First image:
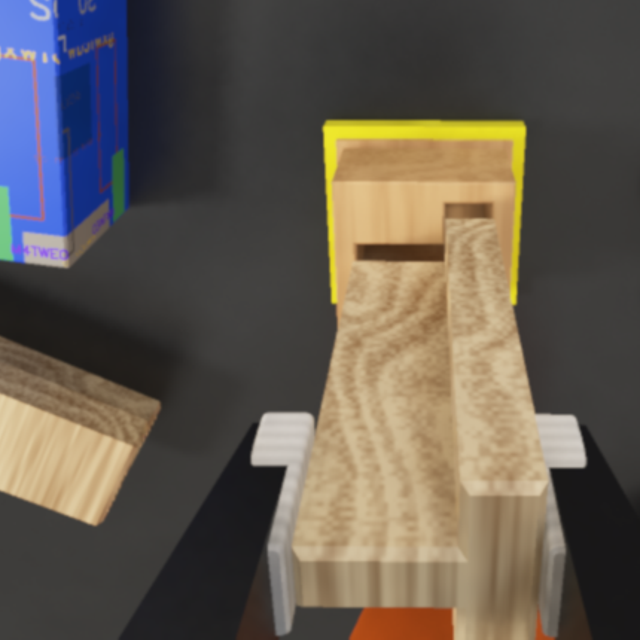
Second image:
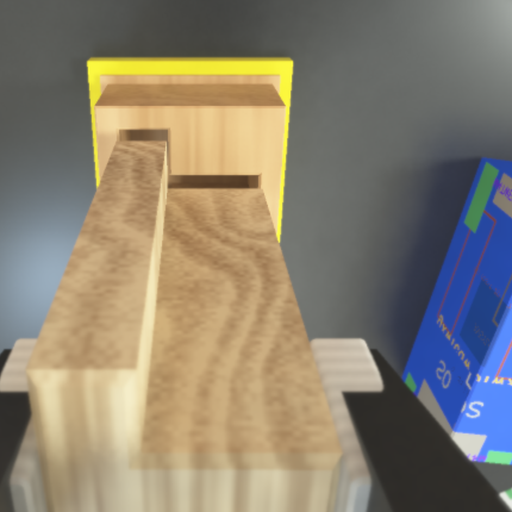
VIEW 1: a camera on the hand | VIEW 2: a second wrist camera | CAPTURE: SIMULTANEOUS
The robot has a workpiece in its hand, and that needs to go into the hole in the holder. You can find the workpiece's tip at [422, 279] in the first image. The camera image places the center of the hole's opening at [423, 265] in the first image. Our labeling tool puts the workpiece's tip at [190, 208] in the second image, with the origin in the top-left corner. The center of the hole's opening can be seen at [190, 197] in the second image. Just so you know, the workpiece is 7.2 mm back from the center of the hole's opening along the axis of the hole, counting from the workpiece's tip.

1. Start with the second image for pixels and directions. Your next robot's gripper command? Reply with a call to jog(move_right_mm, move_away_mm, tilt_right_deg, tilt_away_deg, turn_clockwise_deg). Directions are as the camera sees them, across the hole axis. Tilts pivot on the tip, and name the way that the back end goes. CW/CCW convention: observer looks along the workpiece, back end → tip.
jog(-0.1, 0.0, 0, 0, 0)
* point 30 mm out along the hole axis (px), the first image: [422, 332]
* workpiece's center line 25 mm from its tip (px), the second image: [190, 257]
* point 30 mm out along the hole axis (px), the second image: [190, 252]
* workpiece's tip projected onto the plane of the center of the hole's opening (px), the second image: [190, 197]
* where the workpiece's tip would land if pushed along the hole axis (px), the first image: [422, 265]
